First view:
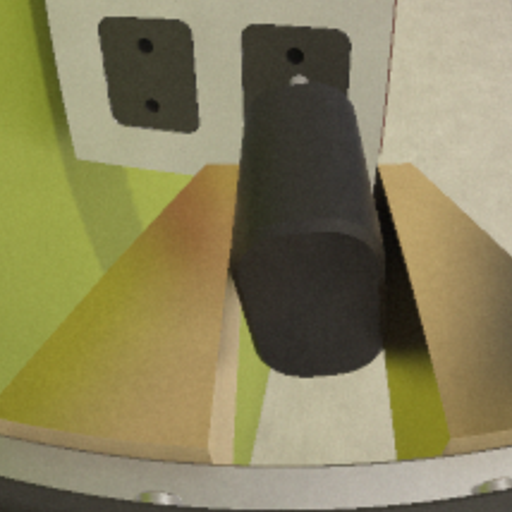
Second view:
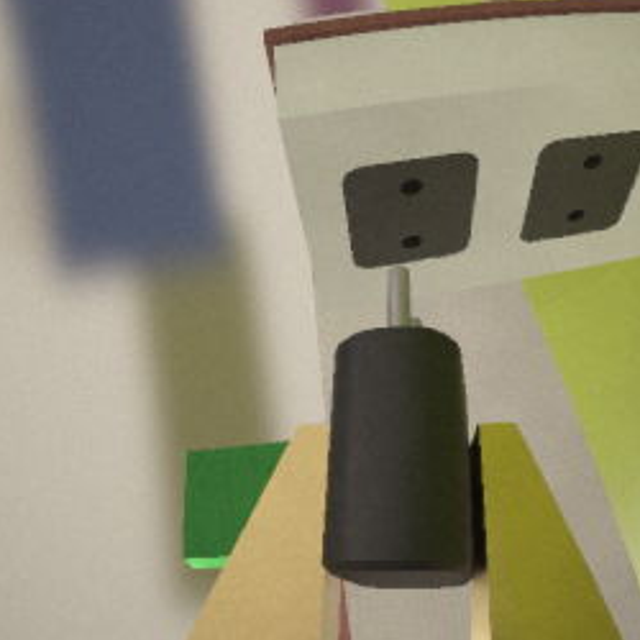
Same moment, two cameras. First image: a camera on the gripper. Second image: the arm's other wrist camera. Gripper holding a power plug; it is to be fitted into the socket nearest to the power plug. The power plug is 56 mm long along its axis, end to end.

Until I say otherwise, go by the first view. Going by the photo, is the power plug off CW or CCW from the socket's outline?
It's off 8° CCW.

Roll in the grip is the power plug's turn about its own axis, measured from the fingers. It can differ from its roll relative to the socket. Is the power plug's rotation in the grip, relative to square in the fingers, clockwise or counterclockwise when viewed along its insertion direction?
Counterclockwise

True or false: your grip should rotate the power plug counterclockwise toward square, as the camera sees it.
False

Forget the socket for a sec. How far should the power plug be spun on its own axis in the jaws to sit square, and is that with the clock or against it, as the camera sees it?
8 degrees with the clock

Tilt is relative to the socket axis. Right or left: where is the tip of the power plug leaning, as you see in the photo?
left

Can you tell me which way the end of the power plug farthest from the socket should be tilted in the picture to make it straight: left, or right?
Left

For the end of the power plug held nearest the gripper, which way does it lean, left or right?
right

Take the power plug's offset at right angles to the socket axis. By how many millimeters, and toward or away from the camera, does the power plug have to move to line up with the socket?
3.5 mm away from the camera.

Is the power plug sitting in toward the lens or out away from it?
in

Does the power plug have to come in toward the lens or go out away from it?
out

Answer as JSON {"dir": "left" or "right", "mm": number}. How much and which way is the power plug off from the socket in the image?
{"dir": "right", "mm": 4.3}

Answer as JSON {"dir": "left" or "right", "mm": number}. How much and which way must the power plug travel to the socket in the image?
{"dir": "left", "mm": 4.3}

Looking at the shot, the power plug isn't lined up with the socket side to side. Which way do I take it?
Left
